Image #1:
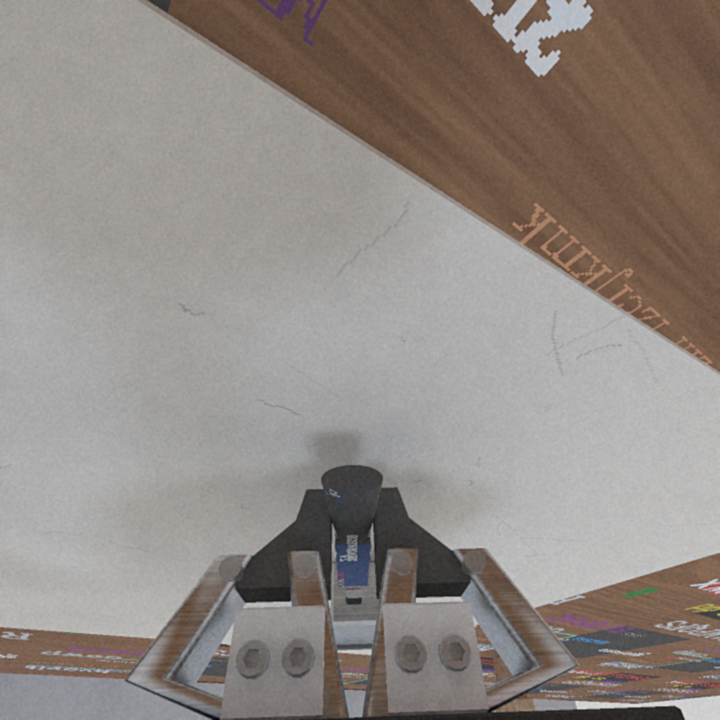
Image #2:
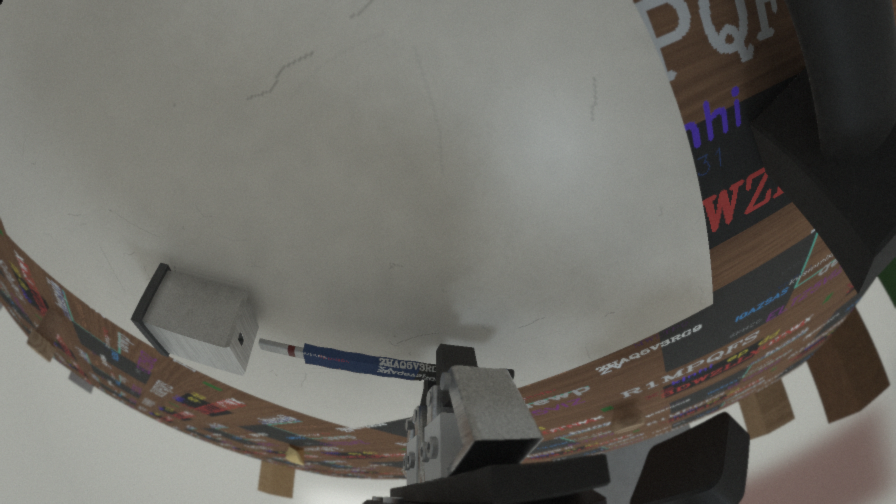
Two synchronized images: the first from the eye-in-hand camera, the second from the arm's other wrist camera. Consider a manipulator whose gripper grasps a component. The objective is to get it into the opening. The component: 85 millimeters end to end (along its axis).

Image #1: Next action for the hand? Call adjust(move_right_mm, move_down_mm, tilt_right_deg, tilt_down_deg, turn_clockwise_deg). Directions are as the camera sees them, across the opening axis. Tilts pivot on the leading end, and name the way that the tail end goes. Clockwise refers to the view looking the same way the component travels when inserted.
adjust(0.0, 0.0, 0, 0, 0)
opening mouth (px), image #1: (353, 599)
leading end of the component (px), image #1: (353, 594)
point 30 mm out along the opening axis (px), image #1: (353, 573)
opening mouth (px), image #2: (241, 339)
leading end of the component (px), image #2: (260, 343)
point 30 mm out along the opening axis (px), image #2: (327, 358)
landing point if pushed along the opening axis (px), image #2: (241, 339)
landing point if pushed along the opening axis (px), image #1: (353, 599)

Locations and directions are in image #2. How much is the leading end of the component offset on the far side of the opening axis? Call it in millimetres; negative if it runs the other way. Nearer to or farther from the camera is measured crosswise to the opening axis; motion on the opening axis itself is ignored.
0.0

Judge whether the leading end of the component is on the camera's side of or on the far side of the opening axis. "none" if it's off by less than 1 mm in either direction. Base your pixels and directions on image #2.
none
